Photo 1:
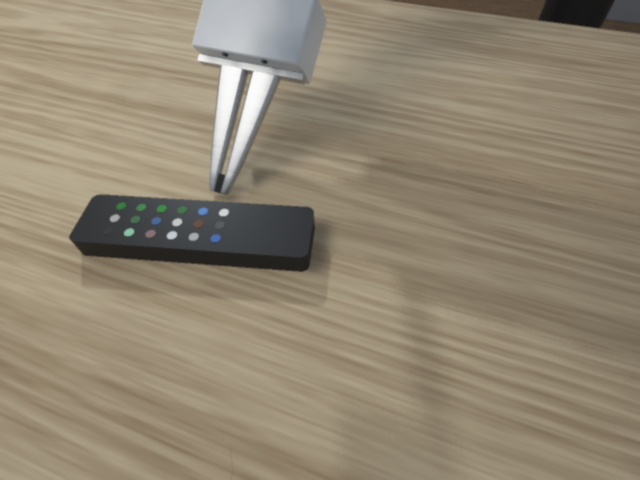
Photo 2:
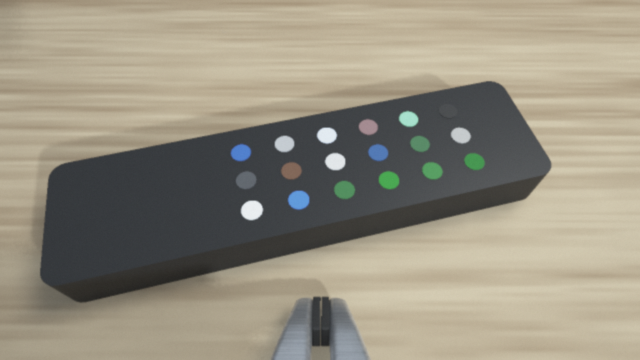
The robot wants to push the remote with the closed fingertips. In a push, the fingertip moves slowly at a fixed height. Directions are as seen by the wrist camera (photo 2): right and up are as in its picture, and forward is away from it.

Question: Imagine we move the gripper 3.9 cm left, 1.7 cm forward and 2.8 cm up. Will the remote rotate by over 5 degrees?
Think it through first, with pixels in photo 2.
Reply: The push goes from [321, 304] to [214, 215].
In photo 2, it goes mostly left.
The center of mass is at [303, 182]. Projected to the push's height, it's at [303, 188].
The push's line passes below the center of mass.
Pushing left, below the center of mass, turns it clockwise.
Answer: Yes
